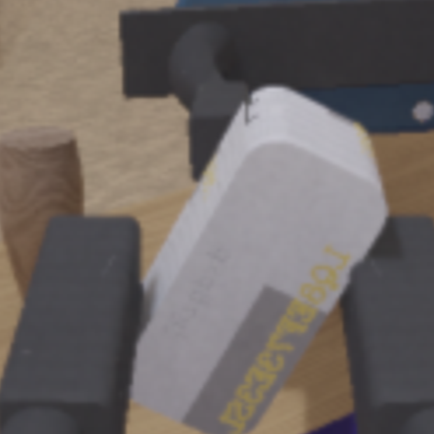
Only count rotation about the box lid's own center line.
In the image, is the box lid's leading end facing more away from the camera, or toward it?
away
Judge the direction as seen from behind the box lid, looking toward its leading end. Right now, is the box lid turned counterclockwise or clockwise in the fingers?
clockwise
